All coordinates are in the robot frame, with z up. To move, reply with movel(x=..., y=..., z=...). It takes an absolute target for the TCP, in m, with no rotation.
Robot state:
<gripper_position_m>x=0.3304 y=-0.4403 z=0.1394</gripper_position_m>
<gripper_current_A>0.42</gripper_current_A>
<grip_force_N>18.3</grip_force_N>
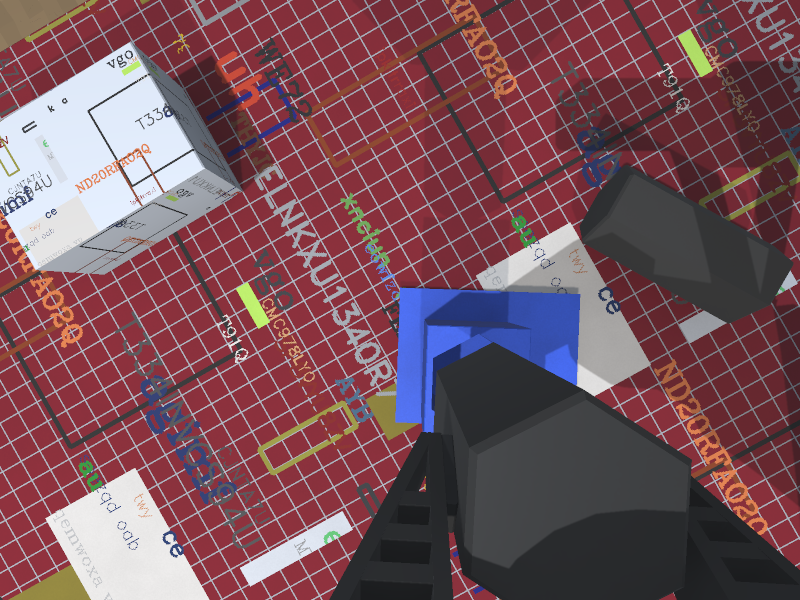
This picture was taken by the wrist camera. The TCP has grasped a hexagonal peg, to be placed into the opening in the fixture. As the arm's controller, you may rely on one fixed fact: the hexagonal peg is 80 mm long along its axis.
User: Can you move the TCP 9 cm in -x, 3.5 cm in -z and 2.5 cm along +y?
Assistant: movel(x=0.2404, y=-0.4153, z=0.1044)
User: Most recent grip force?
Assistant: 18.3 N
